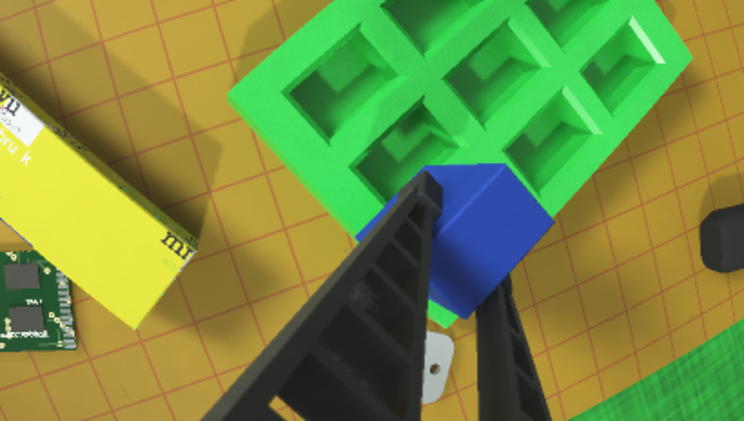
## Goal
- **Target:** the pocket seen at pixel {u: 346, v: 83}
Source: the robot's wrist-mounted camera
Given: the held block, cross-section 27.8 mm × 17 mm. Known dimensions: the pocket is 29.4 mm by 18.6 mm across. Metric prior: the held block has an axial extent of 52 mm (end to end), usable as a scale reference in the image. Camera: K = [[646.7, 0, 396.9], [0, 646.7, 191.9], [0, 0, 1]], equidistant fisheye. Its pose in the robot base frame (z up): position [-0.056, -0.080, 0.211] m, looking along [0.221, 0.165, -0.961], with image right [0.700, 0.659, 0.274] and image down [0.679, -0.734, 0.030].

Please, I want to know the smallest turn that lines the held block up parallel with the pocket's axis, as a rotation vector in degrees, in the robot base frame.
[0, 0, 0]
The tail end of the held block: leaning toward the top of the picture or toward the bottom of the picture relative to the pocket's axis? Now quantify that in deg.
0°
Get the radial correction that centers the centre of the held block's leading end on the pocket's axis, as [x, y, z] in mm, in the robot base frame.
[-38.0, 20.0, 0.0]
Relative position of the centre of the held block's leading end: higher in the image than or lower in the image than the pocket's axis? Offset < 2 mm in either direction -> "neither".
Lower
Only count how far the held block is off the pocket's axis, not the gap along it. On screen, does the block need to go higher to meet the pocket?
Yes
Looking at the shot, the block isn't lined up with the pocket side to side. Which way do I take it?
Left
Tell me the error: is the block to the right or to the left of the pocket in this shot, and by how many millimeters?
To the right, 13.9 millimeters
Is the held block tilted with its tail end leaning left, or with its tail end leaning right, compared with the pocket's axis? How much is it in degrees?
0°
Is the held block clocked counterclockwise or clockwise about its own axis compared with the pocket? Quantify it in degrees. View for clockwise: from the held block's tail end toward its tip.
Counterclockwise, 1°
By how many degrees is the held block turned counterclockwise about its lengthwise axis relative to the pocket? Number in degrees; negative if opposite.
1
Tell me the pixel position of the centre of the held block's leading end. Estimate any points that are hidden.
(410, 222)
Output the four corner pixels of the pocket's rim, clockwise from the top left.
(289, 92), (361, 29), (401, 75), (331, 138)
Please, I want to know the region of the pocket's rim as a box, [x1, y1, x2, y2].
[289, 29, 401, 138]
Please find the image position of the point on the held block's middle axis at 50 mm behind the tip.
(482, 240)
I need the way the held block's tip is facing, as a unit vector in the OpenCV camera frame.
[-0.27, -0.03, 0.96]
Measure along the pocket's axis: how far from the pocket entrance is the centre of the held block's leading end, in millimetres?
Hard to tell from nearly end-on: roughly 16 to 36 mm. A look from the side would help.
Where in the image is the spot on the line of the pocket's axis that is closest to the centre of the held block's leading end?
(360, 73)
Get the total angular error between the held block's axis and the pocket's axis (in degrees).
0°
